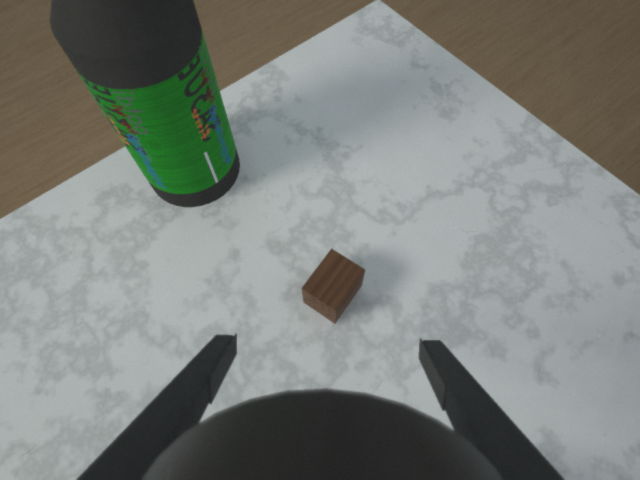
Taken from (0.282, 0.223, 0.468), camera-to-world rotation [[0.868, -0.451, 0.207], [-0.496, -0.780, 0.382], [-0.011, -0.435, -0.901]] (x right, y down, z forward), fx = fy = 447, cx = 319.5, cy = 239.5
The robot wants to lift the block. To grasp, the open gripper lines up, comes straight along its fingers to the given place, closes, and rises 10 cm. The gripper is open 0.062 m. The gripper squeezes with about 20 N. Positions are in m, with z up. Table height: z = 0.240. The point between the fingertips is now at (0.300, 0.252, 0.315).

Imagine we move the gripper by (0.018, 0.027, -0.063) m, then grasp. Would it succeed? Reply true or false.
false

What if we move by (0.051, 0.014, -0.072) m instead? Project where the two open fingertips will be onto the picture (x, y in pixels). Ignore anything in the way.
(338, 302) and (457, 305)

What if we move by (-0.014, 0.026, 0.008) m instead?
(163, 293) and (345, 297)

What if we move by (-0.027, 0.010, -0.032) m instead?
(179, 372) and (333, 377)

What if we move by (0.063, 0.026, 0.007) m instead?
(355, 197) and (520, 200)

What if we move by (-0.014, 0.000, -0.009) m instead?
(207, 368) and (382, 373)

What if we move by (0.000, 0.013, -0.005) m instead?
(224, 316) and (395, 320)

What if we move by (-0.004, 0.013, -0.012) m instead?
(218, 325) and (383, 329)

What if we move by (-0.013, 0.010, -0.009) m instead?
(197, 343) and (369, 348)
